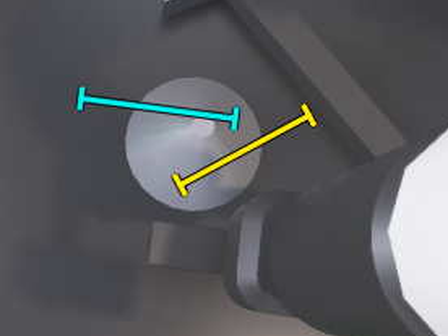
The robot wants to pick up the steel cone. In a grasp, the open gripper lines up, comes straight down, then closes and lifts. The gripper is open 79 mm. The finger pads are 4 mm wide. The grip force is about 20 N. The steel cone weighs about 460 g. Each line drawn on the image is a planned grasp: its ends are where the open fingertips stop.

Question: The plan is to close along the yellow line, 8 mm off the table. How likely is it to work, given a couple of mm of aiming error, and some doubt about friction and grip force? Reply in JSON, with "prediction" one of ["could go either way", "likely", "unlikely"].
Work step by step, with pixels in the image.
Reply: Open fingertips: (180, 185) and (309, 115)
Way in: a finger hits the steel cone at (179, 179).
Answer: {"prediction": "unlikely"}
